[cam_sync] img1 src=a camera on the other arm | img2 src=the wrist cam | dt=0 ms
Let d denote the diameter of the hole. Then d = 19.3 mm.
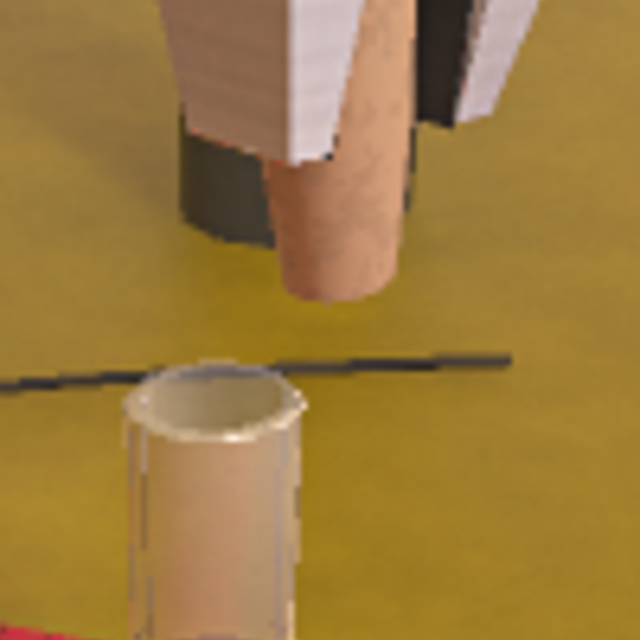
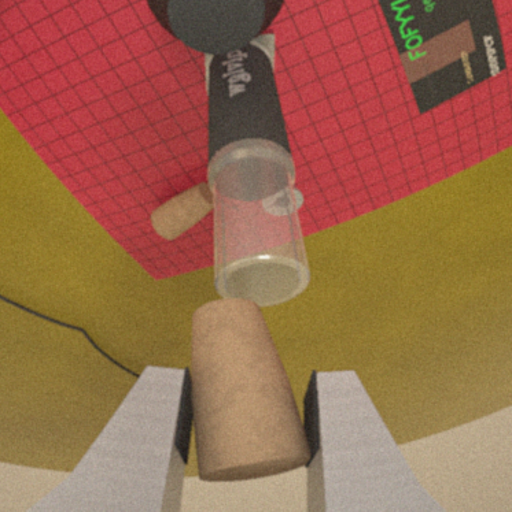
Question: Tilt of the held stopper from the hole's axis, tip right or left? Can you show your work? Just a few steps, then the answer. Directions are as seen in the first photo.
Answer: Tip at (339, 274)
10 mm back along its center line: (336, 191)
If it were straight, that would be at (343, 188)
The difference has a component of 7.5 px left
At about 8.24 px/mm, that's 7.5 / 8.24 = 0.9 mm
Its tail end leans asin(0.9 / 10) = 5° that way, so its tip points right
Final answer: right
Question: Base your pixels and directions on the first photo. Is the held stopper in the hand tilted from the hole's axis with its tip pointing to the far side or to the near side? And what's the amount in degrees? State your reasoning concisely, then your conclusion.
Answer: Tip at (339, 274)
10 mm back along its center line: (336, 191)
If it were straight, that would be at (343, 188)
The difference has a component of 2.2 px to the near side
At about 2.97 px/mm, that's 2.2 / 2.97 = 0.7 mm
Its tail end leans asin(0.7 / 10) = 4° that way, so its tip points to the far side
Final answer: far side, 4°
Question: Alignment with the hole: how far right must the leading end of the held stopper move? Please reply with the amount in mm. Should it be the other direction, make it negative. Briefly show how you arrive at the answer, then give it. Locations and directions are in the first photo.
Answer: Tip at (339, 274), hole at (213, 398)
Gap along the axis ≈ 16.3 mm
Pushed straight in, it lands at (332, 404)
Its miss has a component of 118.8 px right
Scale that way ≈ 7.51 px/mm
Offset = 118.8 / 7.51 = 15.8 mm
Final answer: -15.8
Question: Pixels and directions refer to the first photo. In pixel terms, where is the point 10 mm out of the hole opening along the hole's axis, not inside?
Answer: (214, 321)
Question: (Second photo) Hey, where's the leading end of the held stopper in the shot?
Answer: (226, 315)
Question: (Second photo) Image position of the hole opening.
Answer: (262, 284)
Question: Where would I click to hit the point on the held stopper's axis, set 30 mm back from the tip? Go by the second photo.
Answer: (251, 447)
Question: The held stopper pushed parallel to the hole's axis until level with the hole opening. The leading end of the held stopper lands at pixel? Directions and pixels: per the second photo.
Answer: (224, 256)
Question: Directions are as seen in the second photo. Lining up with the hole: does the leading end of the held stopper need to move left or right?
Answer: right
